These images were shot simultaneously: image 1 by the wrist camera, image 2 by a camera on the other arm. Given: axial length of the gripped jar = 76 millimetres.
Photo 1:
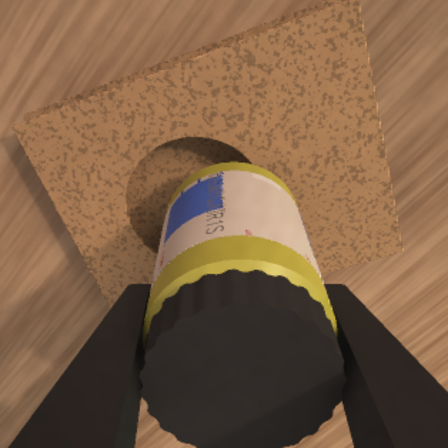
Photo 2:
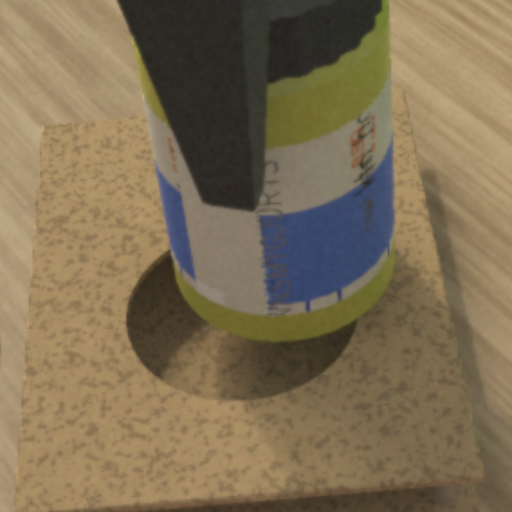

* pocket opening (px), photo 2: [241, 308]
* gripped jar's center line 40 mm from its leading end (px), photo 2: [269, 113]
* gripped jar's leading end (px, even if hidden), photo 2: [284, 263]
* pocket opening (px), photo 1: [195, 205]
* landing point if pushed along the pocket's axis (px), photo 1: [231, 221]
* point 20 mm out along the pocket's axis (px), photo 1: [194, 233]
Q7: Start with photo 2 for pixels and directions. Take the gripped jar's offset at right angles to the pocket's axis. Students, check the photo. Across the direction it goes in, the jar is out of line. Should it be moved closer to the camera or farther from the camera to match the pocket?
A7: Closer
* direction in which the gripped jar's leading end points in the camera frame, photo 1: [0.01, -0.51, 0.86]
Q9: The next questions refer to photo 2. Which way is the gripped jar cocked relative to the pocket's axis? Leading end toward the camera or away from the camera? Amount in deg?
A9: away, 1°
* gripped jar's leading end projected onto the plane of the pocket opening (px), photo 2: [285, 269]
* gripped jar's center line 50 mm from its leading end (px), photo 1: [237, 311]
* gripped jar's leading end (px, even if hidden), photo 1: [231, 224]
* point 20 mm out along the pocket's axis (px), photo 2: [232, 237]
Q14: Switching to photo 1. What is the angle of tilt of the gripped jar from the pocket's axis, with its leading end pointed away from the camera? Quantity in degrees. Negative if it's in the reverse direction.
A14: +1
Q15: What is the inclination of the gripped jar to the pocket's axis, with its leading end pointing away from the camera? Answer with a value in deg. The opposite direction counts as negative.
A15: +1
